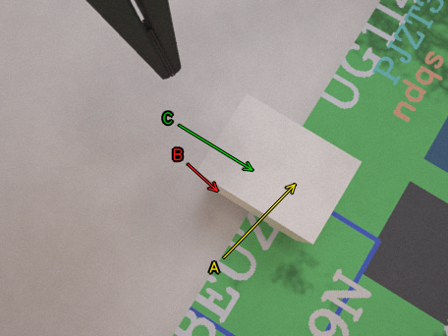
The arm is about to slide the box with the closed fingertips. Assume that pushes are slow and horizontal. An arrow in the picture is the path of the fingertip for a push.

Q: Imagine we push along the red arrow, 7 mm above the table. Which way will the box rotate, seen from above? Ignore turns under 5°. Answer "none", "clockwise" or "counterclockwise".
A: counterclockwise
